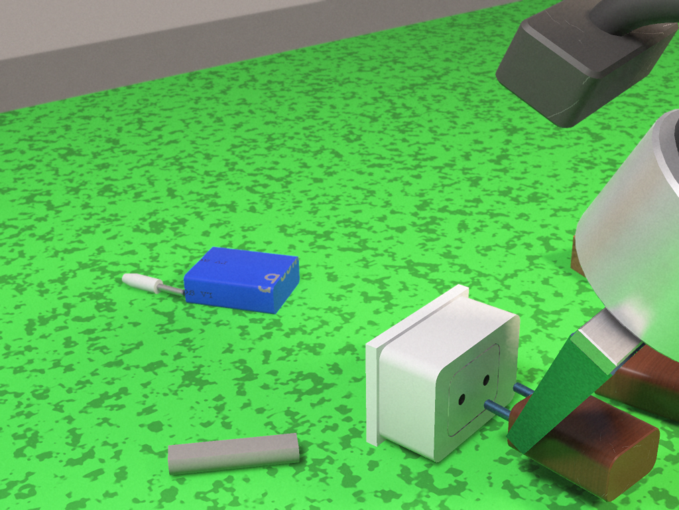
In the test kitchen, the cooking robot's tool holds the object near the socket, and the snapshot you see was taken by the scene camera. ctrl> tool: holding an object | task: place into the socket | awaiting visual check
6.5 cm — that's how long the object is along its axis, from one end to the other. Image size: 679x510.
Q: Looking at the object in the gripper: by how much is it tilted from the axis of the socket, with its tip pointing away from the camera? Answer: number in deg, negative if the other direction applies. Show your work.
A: Tip at (501, 394)
50 mm back along its center line: (600, 447)
If it were straight, that would be at (609, 438)
The difference has a component of 4.6 px nearer to the camera
At about 0.84 px/mm, that's 4.6 / 0.84 = 5.5 mm
Its rear end leans asin(5.5 / 50) = 6° that way, so its tip points further from the camera
=> +6
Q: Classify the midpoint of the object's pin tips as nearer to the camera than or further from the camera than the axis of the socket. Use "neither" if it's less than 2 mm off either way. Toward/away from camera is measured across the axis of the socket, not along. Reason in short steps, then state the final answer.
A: Tip at (501, 394), socket at (474, 389)
Gap along the axis ≈ 10.5 mm
Pushed straight in, it lands at (480, 386)
Its miss has a component of 4.4 px further from the camera
Scale that way ≈ 1.04 px/mm
Offset = 4.4 / 1.04 = 4.2 mm
=> Further
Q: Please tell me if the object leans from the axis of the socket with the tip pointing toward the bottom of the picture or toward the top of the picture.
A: Up
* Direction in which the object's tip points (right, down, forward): [-0.67, -0.32, 0.67]
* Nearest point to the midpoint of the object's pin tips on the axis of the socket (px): (495, 398)
